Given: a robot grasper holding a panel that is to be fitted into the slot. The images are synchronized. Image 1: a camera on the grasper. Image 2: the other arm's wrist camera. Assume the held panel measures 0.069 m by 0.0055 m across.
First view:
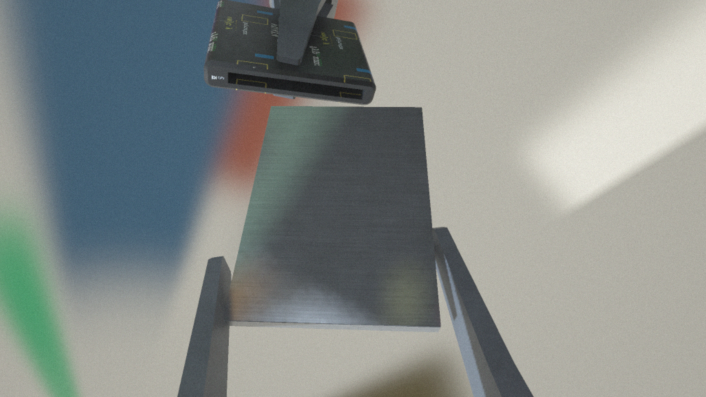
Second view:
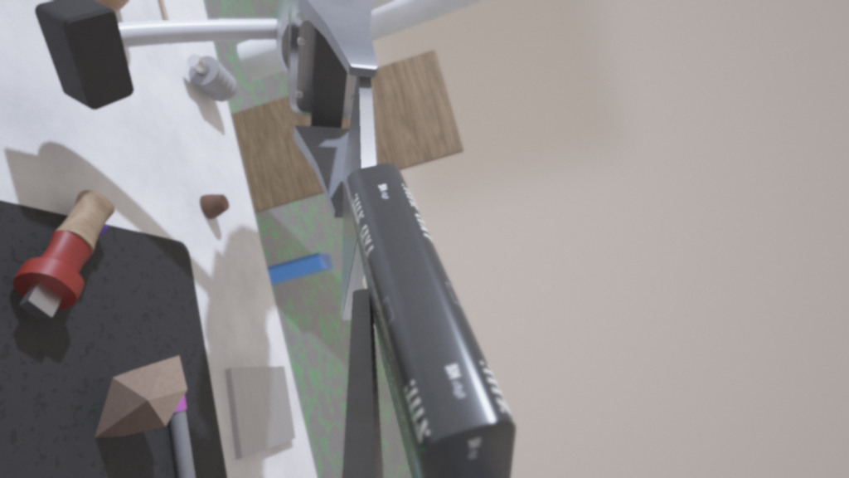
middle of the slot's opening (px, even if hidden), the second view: [389, 285]
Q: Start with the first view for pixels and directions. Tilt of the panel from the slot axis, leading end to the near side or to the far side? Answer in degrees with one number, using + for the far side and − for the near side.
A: -7
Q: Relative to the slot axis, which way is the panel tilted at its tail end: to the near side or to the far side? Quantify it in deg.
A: far side, 7°
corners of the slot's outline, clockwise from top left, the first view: [228, 72], [365, 90], [362, 99], [227, 83]
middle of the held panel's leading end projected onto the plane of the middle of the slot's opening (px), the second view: [372, 330]
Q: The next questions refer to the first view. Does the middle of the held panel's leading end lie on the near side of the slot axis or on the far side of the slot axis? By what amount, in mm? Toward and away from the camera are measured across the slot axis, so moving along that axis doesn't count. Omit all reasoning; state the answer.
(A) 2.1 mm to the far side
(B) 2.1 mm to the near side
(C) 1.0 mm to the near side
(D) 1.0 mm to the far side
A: B
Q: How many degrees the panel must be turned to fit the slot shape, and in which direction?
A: 15° clockwise
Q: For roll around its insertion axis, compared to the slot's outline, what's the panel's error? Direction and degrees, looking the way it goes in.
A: Counterclockwise 15°
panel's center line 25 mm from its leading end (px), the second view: [357, 225]
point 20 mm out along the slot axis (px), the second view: [377, 246]
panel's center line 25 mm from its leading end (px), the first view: [343, 151]
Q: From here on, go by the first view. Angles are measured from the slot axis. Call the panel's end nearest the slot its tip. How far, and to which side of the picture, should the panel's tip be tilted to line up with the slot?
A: 11° to the left
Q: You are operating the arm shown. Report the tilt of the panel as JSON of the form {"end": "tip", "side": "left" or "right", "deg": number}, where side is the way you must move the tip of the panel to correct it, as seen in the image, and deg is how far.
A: {"end": "tip", "side": "left", "deg": 11}
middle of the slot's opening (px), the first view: [298, 86]
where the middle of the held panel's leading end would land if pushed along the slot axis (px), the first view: [338, 77]
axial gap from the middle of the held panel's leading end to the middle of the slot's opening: 29.6 mm
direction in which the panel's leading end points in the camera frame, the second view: [0.10, 0.74, -0.66]
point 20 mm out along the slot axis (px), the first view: [300, 109]
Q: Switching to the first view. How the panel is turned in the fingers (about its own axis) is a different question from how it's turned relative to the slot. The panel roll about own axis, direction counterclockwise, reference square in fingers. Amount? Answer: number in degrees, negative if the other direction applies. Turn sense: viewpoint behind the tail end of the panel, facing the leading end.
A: 1
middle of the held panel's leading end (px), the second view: [357, 272]
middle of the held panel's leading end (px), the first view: [346, 110]
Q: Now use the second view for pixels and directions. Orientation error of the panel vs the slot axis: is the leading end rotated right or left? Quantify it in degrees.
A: left, 11°
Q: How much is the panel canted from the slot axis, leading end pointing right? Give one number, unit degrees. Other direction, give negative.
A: -11
